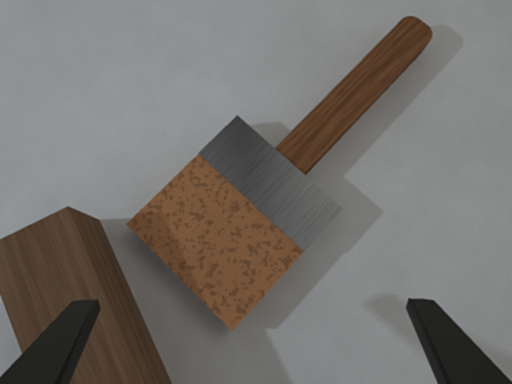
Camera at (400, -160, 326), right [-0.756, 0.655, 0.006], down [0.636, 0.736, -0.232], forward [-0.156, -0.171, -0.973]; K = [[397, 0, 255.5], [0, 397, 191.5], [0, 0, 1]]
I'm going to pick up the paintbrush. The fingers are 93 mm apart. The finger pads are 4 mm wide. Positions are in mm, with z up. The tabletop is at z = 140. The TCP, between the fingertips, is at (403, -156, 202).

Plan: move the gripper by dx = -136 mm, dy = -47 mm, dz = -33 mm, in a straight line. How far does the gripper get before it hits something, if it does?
All the way

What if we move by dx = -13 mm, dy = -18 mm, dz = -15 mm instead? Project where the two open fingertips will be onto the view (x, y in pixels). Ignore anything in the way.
(116, 235) and (380, 235)
